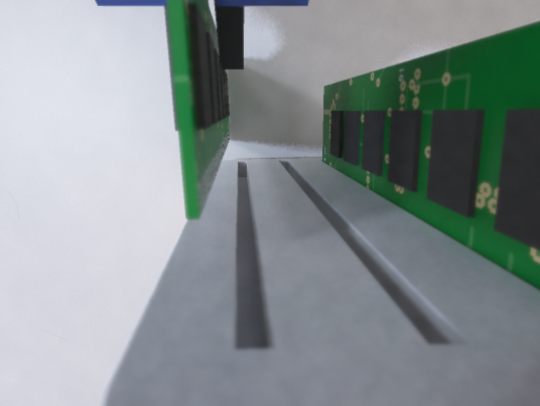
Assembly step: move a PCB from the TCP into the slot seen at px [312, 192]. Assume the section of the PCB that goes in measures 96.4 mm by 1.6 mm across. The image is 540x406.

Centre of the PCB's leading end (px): (220, 157)
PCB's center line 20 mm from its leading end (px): (215, 78)
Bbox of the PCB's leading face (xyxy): [189, 140, 229, 213]
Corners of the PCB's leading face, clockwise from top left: (225, 140), (229, 140), (202, 212), (189, 213)
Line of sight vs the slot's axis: 76.0°
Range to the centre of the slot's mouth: 7.6 cm
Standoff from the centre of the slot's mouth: 7 mm
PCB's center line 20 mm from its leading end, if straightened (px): (217, 78)
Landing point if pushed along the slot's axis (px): (221, 183)

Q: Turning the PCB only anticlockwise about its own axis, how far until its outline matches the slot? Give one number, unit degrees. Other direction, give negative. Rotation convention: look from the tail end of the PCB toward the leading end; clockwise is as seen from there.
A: 0.5

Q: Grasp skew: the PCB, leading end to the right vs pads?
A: Yes

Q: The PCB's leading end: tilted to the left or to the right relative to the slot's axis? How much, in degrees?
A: 1.9° right

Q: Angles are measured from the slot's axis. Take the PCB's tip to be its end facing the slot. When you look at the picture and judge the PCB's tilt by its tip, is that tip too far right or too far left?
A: The tip is too far right.

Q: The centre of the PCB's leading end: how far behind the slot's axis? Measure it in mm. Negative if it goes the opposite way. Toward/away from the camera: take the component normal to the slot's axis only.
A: 10

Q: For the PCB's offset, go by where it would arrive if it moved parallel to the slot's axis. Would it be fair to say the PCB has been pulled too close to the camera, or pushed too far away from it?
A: pushed

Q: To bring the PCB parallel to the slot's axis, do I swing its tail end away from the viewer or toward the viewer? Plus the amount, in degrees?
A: 0.7° away

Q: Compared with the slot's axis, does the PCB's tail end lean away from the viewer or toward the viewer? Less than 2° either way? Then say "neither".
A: neither
